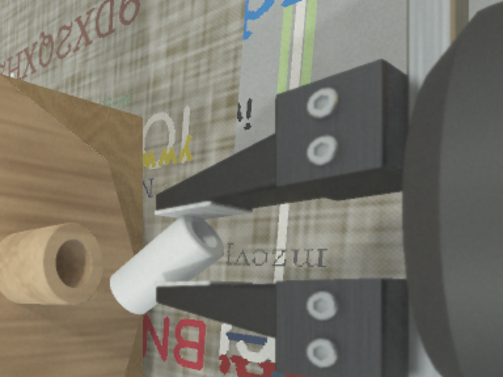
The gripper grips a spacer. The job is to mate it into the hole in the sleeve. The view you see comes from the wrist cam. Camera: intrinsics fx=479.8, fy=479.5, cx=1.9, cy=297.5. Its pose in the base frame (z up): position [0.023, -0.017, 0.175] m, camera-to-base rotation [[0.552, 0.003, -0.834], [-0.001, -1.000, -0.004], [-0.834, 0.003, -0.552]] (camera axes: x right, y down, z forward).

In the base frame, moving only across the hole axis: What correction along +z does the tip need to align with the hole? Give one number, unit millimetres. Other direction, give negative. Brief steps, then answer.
Move toward the bottom of the picture ≈ -9.0 mm, along [0.00, -1.00, -0.05]
Move to the far side ≈ -10.0 mm, along [0.00, 0.05, -1.00]
z: -9.0 × -0.05 + -10.0 × -1.0 = 10.4 mm
Answer: 10.4
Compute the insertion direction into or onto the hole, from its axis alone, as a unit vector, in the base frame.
[-1.00, 0.00, 0.00]
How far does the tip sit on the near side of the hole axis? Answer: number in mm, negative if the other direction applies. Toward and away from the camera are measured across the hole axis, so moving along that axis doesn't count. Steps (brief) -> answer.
Tip at (129, 293), hole at (74, 263)
Gap along the axis ≈ 10.9 mm
Pushed straight in, it lands at (100, 293)
Its miss has a component of 25.3 px to the far side
Scale that way ≈ 2.52 px/mm
Offset = 25.3 / 2.52 = 10.0 mm
Answer: -10.0
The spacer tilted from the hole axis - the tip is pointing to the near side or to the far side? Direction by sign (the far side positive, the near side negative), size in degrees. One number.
-4
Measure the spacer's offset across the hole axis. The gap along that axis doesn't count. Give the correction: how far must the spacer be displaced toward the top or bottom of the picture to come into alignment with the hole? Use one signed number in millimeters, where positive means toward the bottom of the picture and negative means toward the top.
-9.0 mm
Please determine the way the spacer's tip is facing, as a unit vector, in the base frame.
[-0.85, -0.53, 0.04]
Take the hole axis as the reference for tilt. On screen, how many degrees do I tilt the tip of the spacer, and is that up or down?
32°, up
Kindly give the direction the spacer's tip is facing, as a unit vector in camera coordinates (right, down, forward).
[-0.50, 0.53, 0.69]
